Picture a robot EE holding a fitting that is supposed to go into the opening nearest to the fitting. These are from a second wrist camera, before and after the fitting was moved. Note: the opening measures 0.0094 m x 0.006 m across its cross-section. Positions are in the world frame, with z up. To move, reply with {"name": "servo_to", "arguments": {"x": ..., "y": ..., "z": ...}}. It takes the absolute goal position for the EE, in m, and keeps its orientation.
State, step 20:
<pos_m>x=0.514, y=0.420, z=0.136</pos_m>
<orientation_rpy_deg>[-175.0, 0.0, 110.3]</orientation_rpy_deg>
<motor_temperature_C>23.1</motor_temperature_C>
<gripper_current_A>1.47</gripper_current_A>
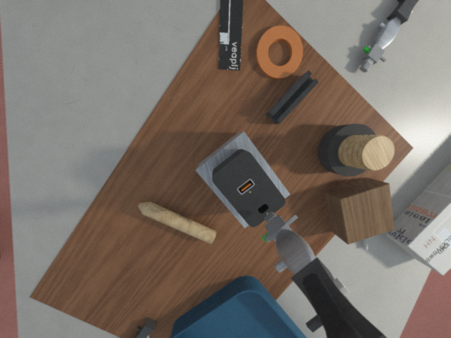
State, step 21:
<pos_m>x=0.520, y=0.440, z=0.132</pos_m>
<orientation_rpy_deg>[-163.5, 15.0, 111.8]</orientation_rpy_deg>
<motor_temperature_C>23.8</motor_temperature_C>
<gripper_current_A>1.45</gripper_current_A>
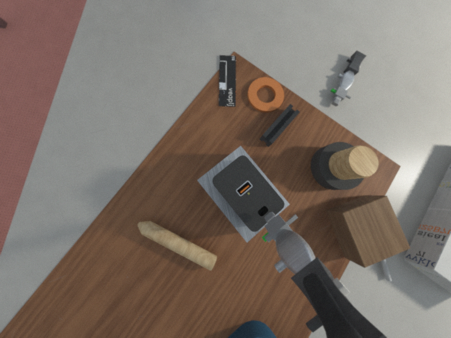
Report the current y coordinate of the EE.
0.440
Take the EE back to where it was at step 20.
{"name": "servo_to", "arguments": {"x": 0.514, "y": 0.420, "z": 0.136}}
